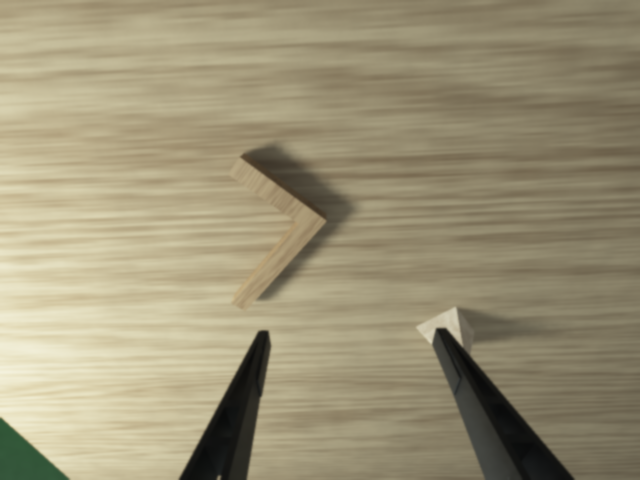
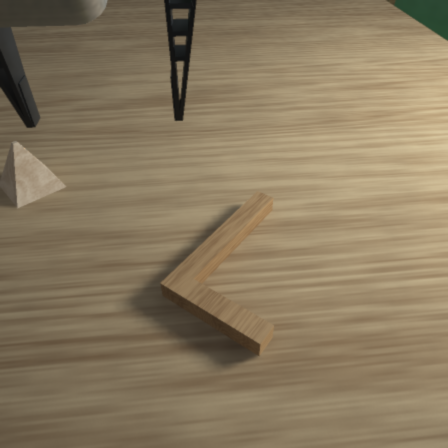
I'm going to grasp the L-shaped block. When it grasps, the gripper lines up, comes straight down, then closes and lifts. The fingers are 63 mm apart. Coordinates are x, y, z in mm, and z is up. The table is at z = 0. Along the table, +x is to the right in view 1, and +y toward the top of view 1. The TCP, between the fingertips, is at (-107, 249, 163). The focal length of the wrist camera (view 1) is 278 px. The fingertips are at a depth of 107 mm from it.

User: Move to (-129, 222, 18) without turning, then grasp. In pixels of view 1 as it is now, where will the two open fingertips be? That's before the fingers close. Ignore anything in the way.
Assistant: (273, 229) and (344, 227)

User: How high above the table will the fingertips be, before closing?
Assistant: 18 mm

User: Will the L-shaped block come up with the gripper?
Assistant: No.
